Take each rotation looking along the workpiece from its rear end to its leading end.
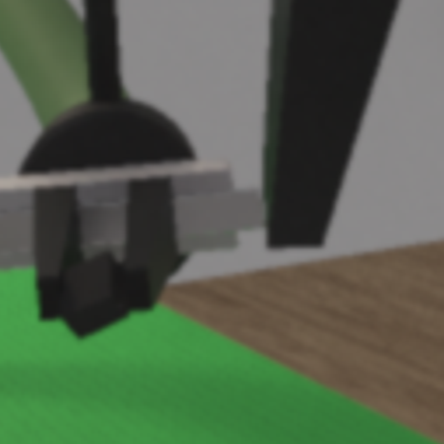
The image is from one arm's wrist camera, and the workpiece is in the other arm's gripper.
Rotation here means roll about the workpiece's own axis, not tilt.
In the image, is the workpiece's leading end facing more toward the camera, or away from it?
toward
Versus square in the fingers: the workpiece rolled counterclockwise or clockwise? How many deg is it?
clockwise, 25 deg
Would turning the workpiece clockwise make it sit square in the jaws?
no
